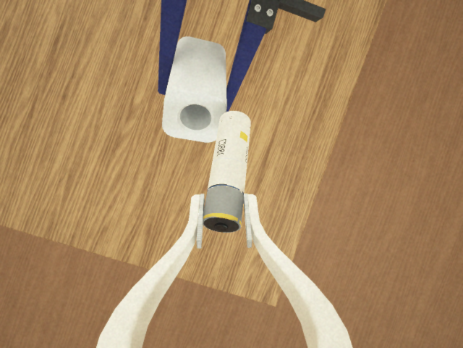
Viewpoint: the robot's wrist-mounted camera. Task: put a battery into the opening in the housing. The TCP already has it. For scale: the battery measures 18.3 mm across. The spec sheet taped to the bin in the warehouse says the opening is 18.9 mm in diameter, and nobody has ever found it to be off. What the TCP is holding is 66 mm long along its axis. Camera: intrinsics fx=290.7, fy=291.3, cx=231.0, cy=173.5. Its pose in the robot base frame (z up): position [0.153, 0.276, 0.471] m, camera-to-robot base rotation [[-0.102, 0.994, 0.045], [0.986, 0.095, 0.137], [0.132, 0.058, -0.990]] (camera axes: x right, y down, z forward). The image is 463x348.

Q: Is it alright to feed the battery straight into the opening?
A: No. Tilt the battery's tail end 7 degrees right and 10 degrees closer to the camera, pivoting on its tip. Move the battery 23 mm left and 3 mm farther from the camera. Then push it straight in.

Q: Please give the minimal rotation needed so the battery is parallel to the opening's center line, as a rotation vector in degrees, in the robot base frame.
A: [-4, -11, 4]

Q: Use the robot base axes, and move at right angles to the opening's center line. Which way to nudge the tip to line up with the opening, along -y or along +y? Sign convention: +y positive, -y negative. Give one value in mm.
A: -23

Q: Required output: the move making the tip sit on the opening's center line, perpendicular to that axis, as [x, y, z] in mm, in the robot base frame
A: [3.9, -22.9, -3.8]
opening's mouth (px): (195, 119)
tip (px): (235, 121)
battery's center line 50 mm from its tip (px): (225, 197)
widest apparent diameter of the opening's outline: 32 px
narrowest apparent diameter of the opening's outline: 25 px
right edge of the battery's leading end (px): (250, 123)
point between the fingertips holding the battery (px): (224, 197)
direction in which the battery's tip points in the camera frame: [0.11, -0.83, 0.54]
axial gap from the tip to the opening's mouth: 5 mm
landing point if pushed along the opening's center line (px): (234, 116)
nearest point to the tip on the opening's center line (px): (195, 124)
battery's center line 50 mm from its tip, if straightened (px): (238, 187)
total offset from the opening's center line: 24 mm
